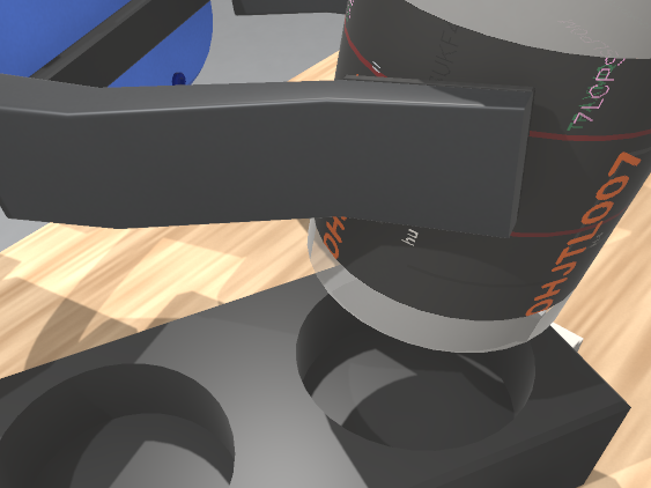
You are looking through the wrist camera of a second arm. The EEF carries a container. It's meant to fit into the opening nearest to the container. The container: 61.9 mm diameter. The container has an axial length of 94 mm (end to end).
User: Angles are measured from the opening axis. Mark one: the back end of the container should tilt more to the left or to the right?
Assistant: left
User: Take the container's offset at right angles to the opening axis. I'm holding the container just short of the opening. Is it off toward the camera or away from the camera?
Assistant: It's off away from the camera.
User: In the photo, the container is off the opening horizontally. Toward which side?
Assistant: The right side
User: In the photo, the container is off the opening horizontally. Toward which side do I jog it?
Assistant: The left side
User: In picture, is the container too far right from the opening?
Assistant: Yes
